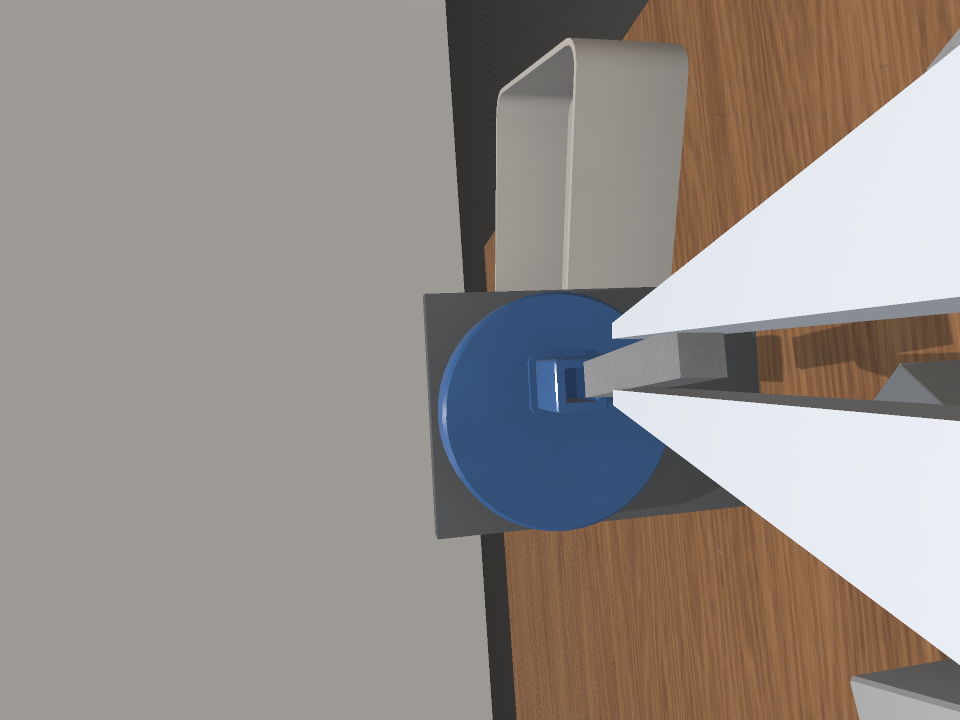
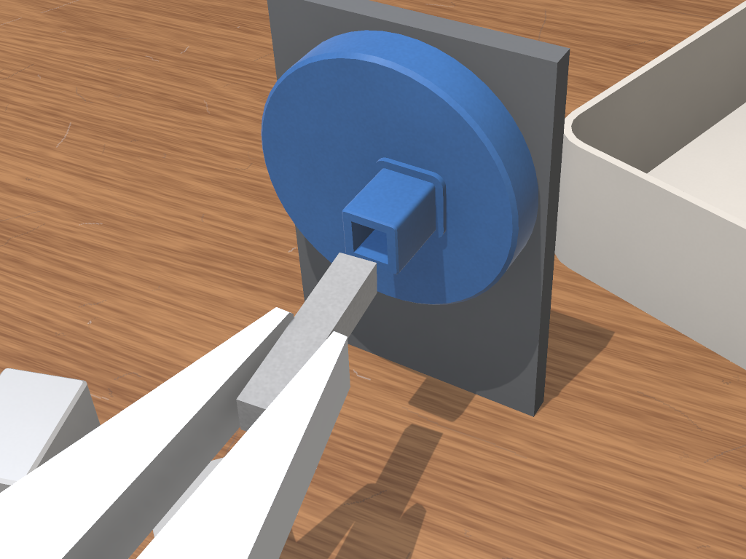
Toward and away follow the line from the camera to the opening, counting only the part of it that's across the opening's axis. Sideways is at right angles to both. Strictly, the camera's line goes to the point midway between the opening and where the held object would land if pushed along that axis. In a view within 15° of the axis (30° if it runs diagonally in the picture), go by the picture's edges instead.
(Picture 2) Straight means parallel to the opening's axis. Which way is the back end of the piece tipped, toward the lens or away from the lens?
Toward the lens
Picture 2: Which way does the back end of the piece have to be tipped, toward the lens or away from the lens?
Away from the lens
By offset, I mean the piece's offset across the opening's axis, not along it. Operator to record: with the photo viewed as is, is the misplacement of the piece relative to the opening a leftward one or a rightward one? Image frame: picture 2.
Rightward
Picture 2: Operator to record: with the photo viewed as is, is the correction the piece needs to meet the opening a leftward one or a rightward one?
Leftward
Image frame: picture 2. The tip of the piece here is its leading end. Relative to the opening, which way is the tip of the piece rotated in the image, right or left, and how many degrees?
Left, 6 degrees
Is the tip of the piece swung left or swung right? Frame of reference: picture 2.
It's swung left.
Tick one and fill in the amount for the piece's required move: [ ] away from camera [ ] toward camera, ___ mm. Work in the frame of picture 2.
Toward camera, 1 mm
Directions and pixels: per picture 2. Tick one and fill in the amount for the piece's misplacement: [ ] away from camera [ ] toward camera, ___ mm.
Away from camera, 1 mm
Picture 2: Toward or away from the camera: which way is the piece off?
Away from the camera
